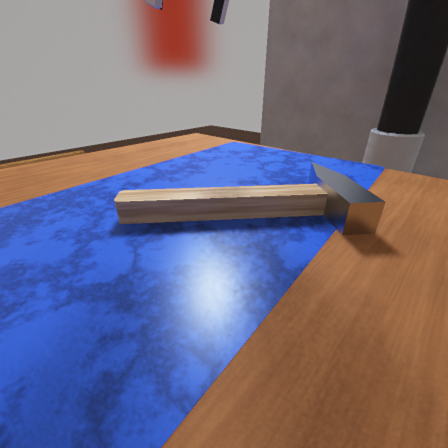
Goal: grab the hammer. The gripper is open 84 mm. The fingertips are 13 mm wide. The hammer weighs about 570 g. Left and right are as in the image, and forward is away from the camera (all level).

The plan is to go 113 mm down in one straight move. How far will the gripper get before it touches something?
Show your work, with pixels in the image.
Path of the gripper's tip: (189, 15) to (194, 133)
Height above the table: 163 mm to 50 mm
Nothing is in the way.
Answer: All the way
